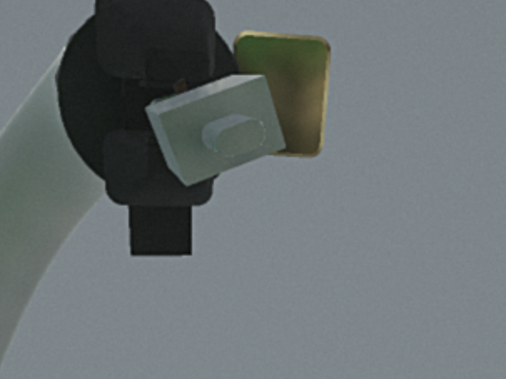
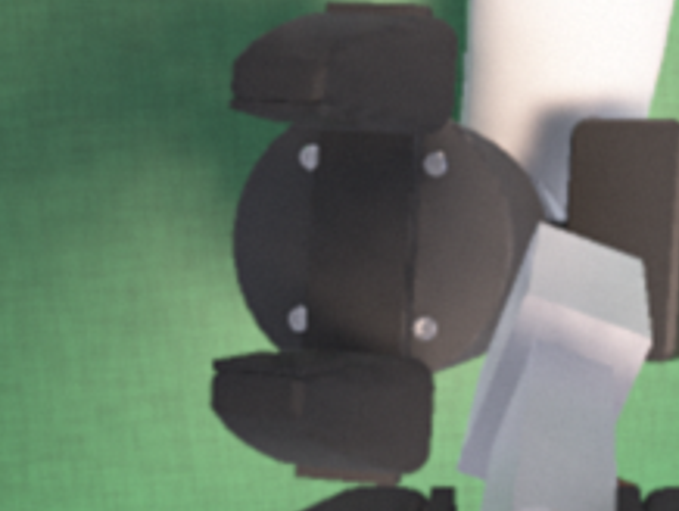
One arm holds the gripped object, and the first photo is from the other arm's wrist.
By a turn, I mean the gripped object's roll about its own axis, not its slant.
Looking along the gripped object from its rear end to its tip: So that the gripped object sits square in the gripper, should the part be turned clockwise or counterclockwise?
counterclockwise

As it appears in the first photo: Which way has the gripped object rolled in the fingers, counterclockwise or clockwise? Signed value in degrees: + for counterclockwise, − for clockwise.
+22

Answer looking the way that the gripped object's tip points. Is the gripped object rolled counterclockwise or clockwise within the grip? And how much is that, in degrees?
clockwise, 22°

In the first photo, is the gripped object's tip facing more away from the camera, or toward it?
toward
